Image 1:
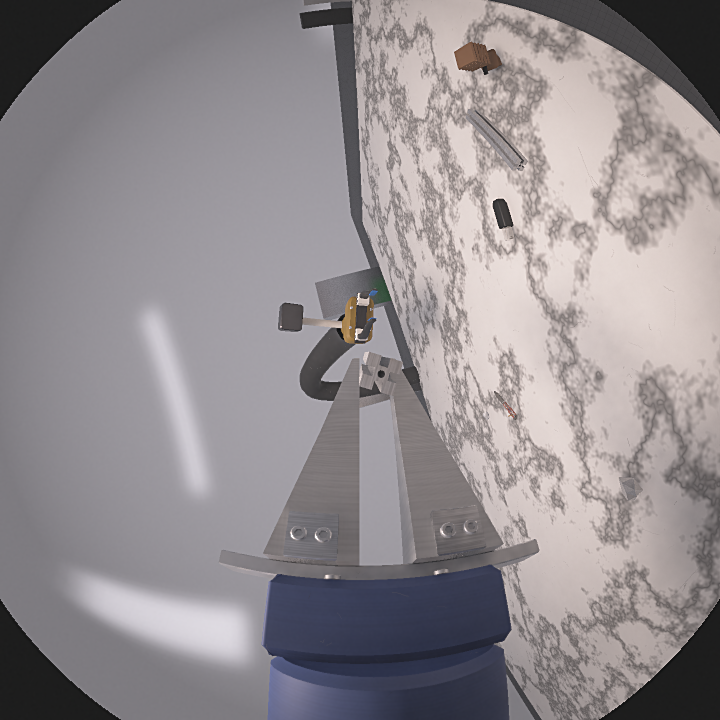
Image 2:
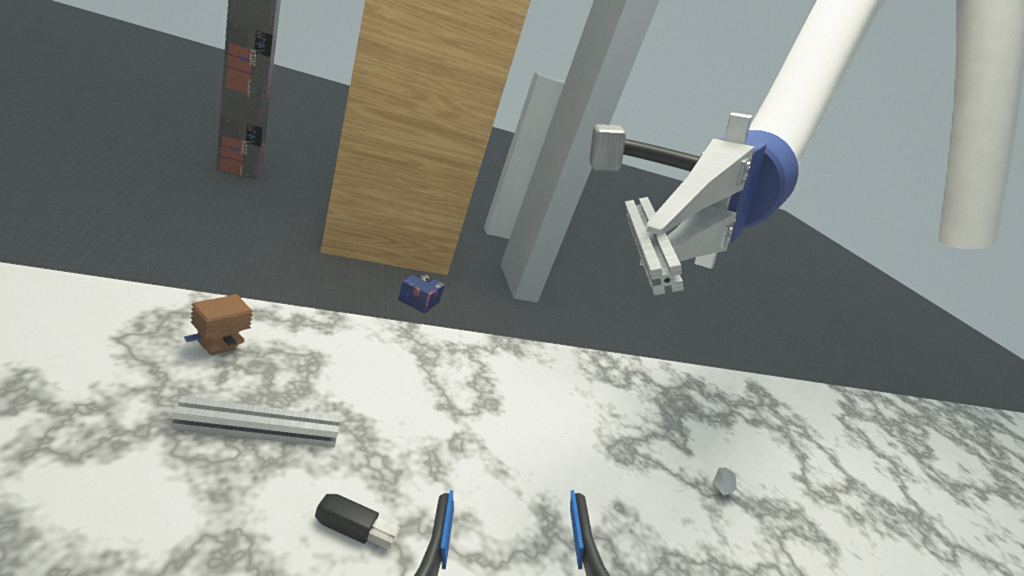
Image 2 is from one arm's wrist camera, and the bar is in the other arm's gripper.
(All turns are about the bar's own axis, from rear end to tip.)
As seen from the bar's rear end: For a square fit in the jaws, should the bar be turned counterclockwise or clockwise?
Counterclockwise
